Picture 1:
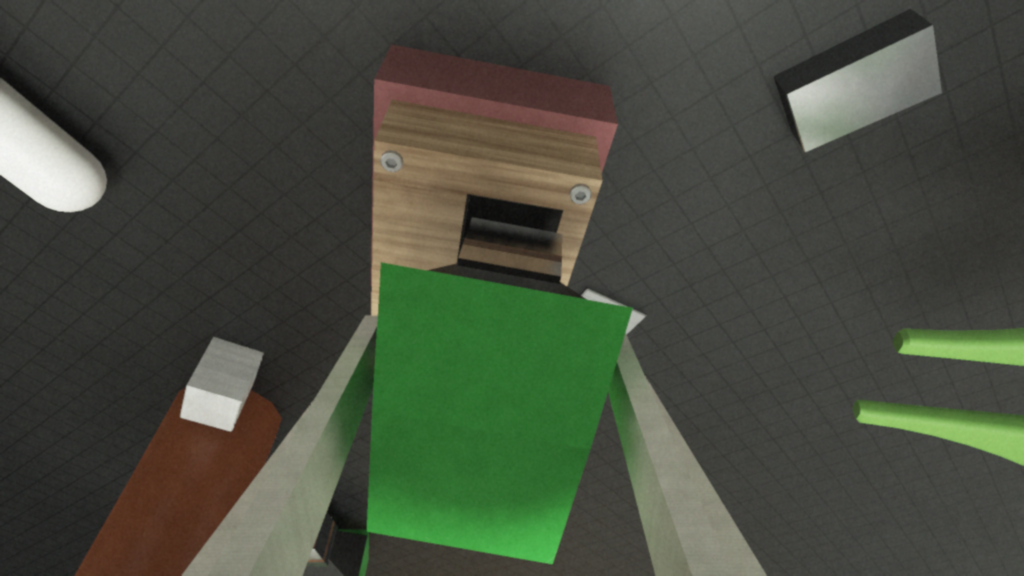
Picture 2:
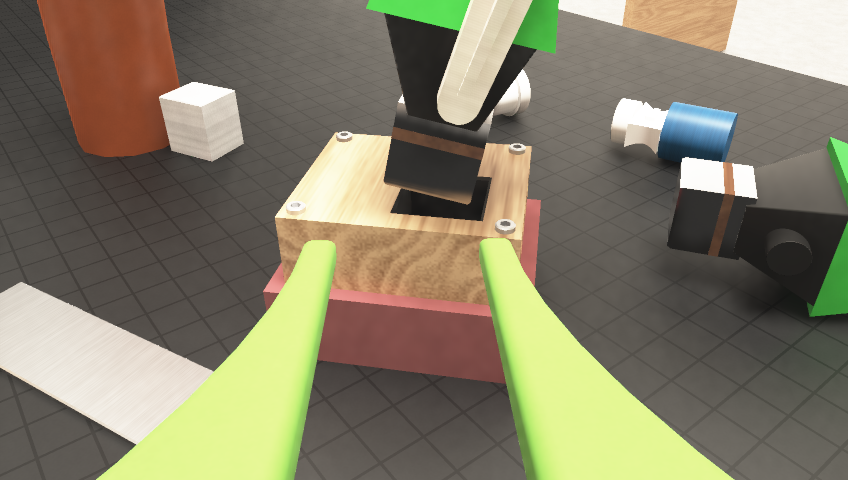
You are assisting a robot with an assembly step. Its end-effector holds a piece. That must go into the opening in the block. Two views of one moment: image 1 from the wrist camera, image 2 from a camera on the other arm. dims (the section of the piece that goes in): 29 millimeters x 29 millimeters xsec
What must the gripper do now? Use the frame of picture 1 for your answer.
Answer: Swing the piece's tail end 3° to the right and 12° away from the viewer, pivoting on its tip. Shift the piece 1.6 mm to the left and 3.9 mm toward the viewer. Then guide it straight in.

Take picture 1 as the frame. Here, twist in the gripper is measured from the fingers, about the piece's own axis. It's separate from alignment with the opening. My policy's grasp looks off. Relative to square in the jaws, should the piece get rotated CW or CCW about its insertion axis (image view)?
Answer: CCW

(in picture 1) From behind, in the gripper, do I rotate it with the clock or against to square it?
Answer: against

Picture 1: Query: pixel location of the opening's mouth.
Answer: (507, 239)

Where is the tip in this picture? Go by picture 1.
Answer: (510, 262)

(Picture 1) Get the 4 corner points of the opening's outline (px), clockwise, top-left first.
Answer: (469, 196), (559, 211), (540, 278), (459, 265)

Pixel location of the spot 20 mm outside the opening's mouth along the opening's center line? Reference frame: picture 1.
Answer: (504, 279)

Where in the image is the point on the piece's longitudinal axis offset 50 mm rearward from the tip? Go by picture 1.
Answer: (494, 356)

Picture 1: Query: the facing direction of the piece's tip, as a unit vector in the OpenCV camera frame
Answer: [0.08, -0.52, 0.85]

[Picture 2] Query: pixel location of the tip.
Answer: (432, 177)

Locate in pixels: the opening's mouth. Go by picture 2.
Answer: (443, 194)

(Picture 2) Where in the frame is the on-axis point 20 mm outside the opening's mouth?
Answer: (443, 141)

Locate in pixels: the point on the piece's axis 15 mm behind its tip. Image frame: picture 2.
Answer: (441, 137)

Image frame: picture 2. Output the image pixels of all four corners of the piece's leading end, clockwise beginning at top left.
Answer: (400, 153), (474, 171), (467, 204), (385, 184)

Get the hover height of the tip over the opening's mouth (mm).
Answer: 7.3 mm

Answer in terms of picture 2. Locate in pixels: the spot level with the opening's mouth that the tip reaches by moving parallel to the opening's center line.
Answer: (432, 196)

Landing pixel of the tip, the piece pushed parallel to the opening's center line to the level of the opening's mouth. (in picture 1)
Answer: (511, 248)

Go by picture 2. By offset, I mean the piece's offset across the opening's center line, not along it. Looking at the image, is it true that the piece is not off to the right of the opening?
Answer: Yes

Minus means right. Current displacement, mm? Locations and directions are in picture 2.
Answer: 3.9 mm

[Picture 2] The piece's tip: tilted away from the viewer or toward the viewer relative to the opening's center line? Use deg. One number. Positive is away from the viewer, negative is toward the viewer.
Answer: -3

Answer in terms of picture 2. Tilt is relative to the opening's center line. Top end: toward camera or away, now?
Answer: away
